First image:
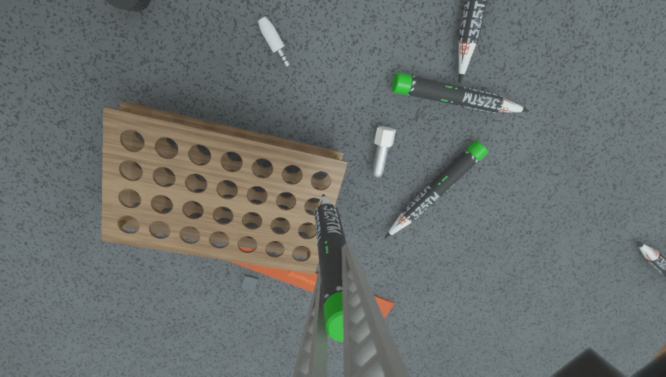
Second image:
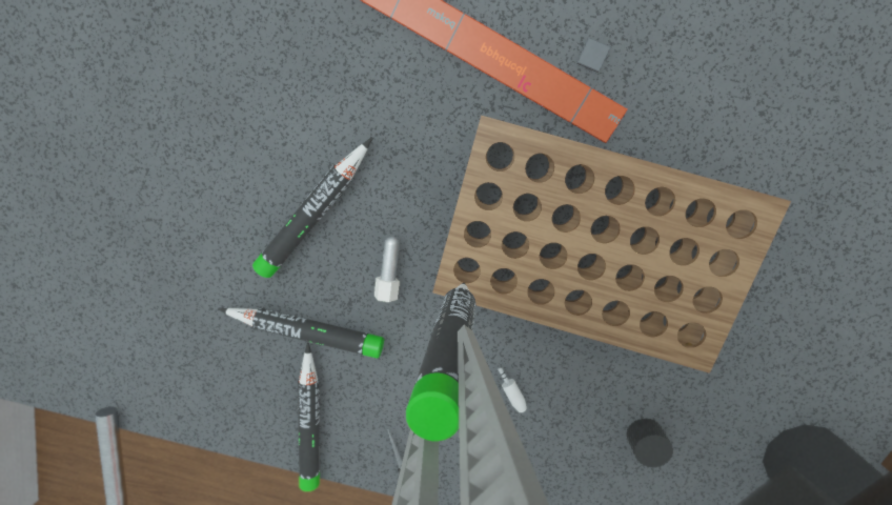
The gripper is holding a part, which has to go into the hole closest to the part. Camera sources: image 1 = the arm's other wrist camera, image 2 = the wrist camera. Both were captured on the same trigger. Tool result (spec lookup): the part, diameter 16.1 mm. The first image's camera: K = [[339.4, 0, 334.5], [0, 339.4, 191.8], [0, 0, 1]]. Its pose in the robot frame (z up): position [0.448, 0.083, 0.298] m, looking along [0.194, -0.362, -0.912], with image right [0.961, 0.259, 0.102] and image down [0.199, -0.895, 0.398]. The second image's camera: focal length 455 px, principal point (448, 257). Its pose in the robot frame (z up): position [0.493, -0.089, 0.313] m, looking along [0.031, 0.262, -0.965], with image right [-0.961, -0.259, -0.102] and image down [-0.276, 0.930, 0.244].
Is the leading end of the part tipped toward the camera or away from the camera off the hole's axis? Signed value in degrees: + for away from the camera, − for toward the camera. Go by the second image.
0
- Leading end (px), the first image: (323, 194)
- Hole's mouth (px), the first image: (321, 181)
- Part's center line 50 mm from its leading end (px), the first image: (329, 228)
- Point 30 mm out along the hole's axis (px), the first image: (323, 196)
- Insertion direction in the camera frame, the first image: [-0.10, -0.40, 0.91]
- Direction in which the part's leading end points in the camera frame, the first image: [-0.10, -0.40, 0.91]
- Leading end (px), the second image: (463, 283)
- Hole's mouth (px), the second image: (466, 270)
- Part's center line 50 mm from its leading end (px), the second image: (456, 317)
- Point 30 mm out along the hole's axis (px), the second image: (463, 285)
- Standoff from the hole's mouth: 0.0276 m
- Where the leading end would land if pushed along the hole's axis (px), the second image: (467, 270)
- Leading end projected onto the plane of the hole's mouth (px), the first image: (320, 181)
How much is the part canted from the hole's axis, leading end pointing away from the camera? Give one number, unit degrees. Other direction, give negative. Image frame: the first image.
0
